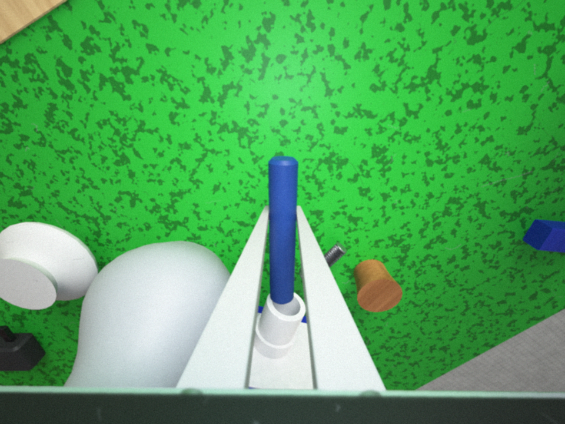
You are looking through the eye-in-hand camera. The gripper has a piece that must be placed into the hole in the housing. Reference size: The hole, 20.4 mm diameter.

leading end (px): (281, 297)
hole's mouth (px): (286, 303)
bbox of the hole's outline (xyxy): [272, 292, 300, 315]
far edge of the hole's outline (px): (290, 294)
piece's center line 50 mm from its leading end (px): (282, 232)
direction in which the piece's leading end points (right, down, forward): [-0.01, 0.92, 0.40]
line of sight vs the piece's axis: 48°
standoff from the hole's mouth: 3.6 mm
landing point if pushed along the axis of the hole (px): (280, 301)
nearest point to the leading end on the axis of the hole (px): (288, 299)
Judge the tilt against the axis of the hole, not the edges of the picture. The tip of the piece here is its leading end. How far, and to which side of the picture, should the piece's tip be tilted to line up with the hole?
16° to the left
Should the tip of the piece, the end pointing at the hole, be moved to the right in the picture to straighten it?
No
